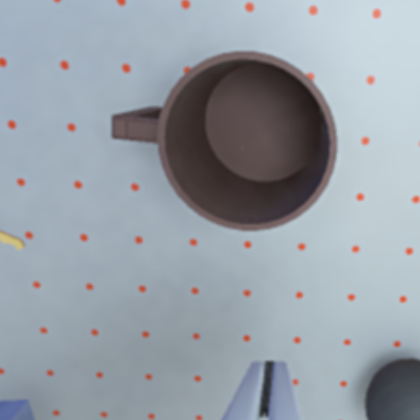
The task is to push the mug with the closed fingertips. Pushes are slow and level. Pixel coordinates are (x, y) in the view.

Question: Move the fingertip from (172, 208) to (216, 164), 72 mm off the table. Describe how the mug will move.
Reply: It slides along with almost no turn.
